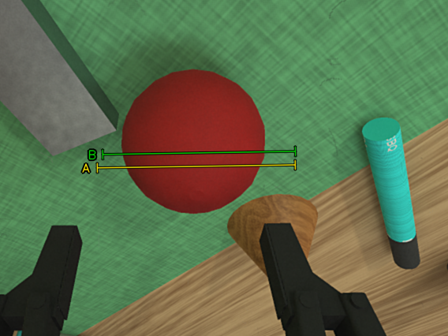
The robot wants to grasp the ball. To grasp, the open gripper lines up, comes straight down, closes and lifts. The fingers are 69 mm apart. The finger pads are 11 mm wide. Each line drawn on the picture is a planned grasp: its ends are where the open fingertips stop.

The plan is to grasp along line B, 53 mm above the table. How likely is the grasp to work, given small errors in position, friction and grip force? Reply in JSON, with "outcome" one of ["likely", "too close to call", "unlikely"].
{"outcome": "unlikely"}
